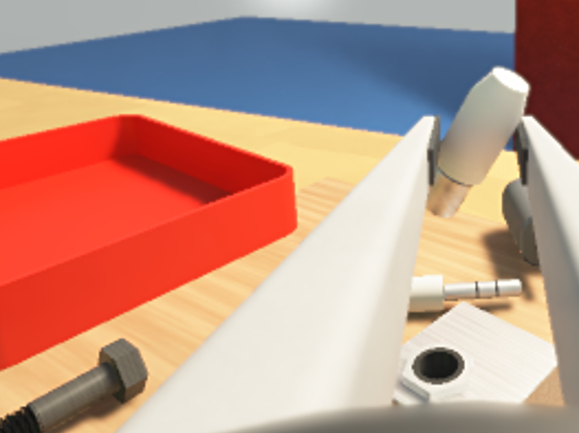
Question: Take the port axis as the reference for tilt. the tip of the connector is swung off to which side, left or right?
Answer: left
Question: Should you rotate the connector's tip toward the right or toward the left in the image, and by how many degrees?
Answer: Toward the right, 26°
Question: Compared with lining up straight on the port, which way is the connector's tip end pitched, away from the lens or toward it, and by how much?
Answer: Away from the lens, 13°
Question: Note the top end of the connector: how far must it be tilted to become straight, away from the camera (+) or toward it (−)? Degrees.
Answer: 13°
